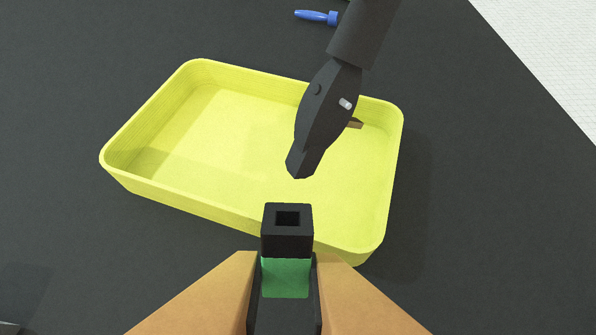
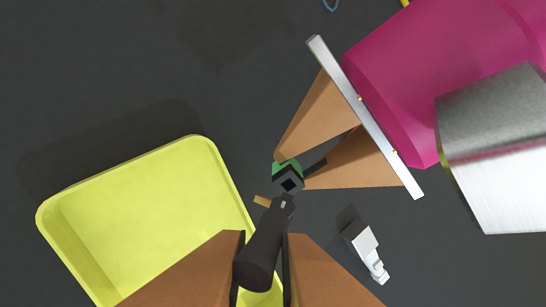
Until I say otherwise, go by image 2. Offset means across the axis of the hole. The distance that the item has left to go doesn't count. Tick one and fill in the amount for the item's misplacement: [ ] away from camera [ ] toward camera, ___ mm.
Toward camera, 1.2 mm

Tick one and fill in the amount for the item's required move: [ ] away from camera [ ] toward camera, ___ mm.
Away from camera, 1.2 mm

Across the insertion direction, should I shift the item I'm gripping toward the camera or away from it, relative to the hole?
I should shift it away from the camera.

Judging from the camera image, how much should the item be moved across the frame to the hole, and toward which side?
1.1 mm toward the right

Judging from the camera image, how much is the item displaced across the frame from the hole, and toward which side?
1.1 mm toward the left

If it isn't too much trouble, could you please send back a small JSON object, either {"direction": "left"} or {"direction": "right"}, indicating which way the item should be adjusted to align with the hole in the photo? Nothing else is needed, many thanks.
{"direction": "right"}

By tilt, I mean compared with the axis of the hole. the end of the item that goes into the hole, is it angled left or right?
right

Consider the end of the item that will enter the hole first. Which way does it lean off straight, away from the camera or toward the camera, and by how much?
Away from the camera, 17°

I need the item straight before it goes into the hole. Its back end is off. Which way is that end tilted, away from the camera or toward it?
Toward the camera.

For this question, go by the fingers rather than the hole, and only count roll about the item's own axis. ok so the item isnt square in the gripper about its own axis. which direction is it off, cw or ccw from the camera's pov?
cw

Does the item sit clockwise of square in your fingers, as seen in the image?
Yes

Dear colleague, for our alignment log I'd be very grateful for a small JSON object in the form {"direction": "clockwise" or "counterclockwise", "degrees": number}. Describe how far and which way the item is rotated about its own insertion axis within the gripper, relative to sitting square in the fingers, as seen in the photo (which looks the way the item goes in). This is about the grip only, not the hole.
{"direction": "clockwise", "degrees": 16}

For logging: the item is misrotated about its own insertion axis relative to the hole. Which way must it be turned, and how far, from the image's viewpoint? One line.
clockwise 33 degrees
